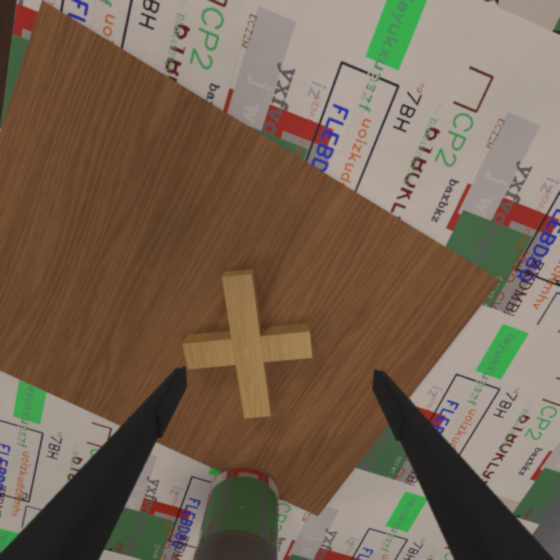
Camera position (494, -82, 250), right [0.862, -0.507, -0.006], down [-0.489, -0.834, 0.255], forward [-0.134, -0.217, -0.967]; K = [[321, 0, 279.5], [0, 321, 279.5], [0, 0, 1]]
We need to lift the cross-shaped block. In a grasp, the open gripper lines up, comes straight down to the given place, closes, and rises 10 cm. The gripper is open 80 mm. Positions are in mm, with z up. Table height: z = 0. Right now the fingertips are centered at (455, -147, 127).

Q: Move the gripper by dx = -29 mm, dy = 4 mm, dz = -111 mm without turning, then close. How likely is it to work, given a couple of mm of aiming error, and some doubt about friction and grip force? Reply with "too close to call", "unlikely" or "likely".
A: too close to call
